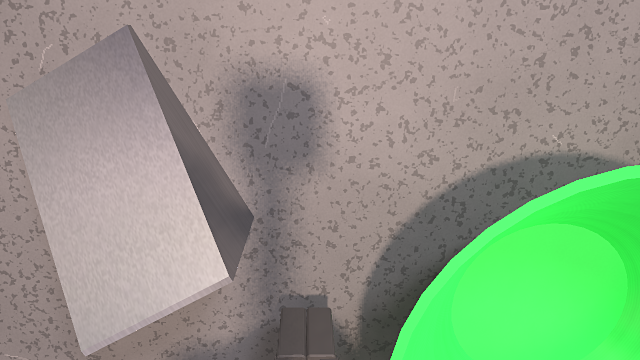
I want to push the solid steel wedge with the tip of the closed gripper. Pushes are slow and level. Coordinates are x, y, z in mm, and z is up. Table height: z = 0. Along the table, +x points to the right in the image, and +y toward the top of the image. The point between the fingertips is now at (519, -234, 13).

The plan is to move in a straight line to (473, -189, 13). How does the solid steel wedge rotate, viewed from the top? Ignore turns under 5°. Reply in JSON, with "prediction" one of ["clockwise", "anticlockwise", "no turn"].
{"prediction": "no turn"}
